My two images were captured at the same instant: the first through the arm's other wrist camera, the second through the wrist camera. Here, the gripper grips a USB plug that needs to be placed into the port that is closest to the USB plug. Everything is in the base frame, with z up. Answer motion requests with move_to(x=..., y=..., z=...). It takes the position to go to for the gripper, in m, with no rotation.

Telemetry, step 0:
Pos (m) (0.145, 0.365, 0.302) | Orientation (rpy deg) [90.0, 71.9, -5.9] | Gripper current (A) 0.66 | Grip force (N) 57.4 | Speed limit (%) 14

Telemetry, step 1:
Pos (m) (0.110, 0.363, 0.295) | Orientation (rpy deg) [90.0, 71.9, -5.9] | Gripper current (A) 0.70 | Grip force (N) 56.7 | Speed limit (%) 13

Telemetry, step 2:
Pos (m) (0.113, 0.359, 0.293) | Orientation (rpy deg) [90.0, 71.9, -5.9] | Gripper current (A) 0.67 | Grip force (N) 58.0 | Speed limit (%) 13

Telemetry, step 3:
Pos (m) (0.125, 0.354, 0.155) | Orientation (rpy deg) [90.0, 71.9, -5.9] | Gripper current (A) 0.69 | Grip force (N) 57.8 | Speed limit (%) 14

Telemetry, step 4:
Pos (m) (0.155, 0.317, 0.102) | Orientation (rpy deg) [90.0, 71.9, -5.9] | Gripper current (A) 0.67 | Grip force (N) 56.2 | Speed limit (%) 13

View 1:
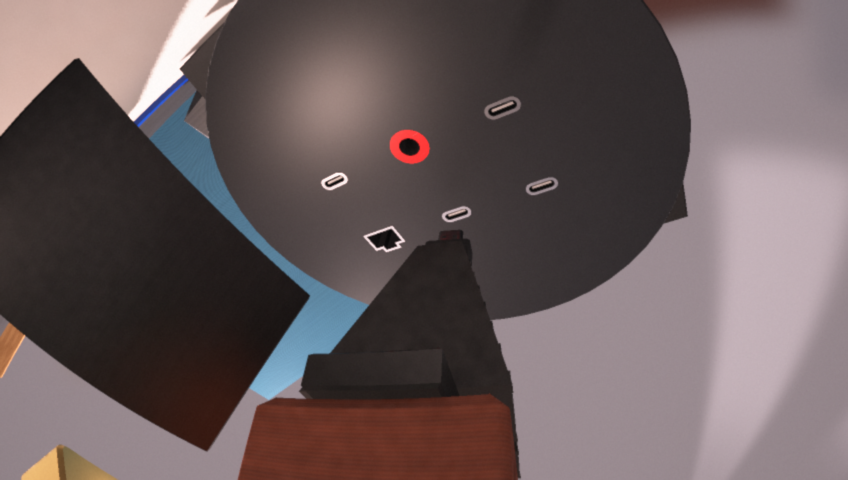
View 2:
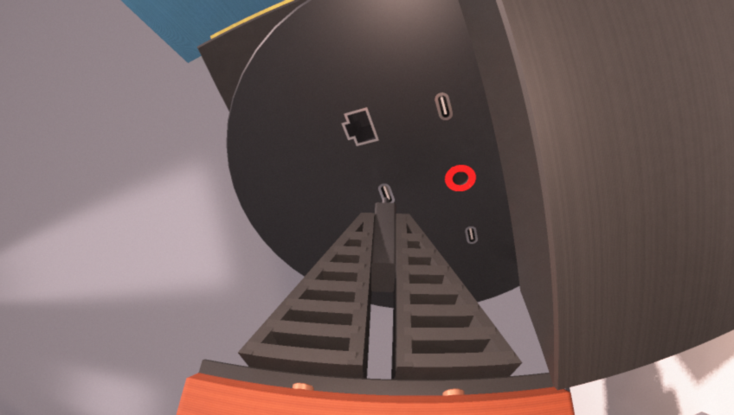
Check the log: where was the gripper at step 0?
(0.145, 0.365, 0.302)
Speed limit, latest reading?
13%
